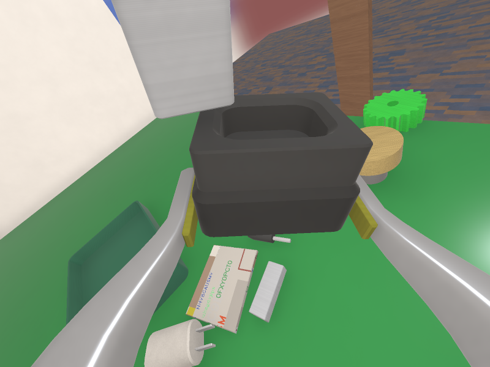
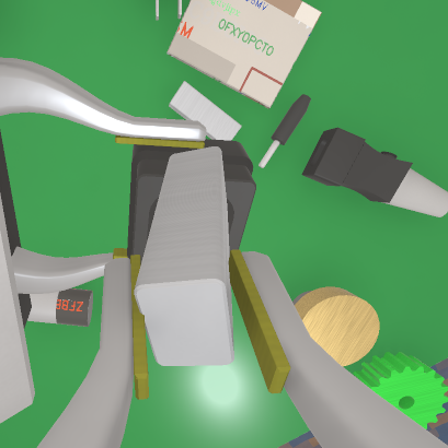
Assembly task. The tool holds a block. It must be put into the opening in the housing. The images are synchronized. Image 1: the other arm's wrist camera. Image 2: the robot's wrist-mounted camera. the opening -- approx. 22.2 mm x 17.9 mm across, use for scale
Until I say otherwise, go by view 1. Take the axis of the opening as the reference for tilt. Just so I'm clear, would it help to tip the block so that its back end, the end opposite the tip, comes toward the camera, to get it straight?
No
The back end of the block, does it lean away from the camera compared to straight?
No
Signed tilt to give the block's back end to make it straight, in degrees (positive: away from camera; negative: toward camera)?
+8°
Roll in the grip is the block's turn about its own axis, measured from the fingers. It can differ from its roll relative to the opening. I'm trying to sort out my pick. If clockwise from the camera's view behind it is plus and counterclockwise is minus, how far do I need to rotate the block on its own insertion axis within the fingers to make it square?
12°
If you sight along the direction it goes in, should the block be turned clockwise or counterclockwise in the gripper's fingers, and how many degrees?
Clockwise, 12 degrees
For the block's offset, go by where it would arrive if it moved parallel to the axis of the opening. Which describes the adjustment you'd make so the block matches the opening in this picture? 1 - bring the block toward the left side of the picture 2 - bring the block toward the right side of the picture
2
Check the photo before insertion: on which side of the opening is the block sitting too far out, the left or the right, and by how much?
The left, 16.3 mm
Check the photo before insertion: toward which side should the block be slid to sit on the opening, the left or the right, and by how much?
The right, 16.3 mm
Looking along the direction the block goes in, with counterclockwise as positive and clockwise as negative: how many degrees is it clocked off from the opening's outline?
17°
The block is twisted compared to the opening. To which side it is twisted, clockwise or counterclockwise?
Counterclockwise
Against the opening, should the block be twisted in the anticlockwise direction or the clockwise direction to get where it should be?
clockwise
